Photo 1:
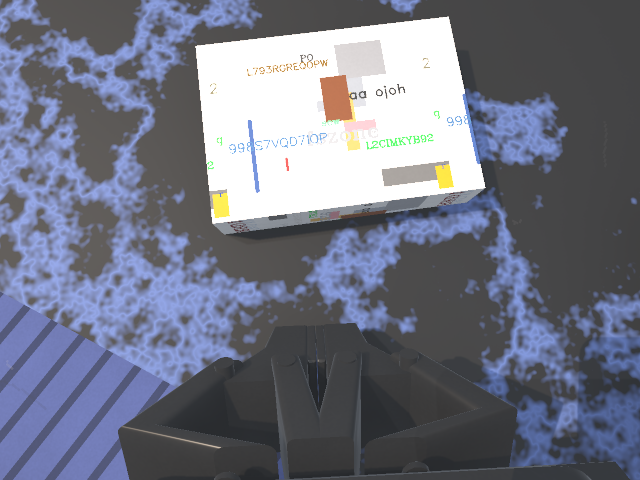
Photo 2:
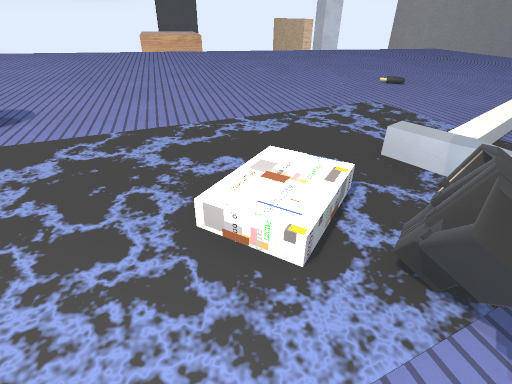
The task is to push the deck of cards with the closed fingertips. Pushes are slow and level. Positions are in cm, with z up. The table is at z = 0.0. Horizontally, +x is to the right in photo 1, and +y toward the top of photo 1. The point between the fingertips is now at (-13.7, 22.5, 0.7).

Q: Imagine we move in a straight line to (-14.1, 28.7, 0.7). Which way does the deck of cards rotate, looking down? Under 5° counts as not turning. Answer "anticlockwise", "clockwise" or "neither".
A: clockwise

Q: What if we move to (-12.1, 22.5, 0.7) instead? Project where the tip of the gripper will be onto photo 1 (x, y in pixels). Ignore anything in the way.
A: (367, 356)
